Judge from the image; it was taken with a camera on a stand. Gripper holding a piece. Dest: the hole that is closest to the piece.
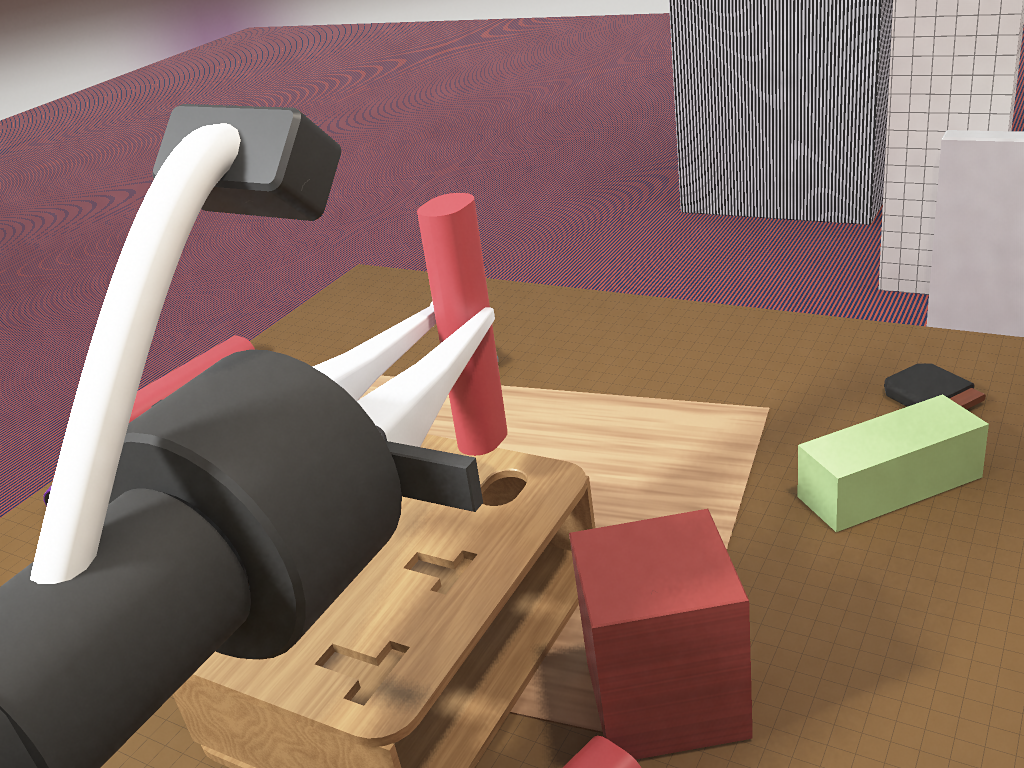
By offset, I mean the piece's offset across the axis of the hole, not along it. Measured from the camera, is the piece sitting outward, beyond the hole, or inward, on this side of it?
Outward
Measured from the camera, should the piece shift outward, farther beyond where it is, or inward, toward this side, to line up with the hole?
Inward
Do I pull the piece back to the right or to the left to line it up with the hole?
right
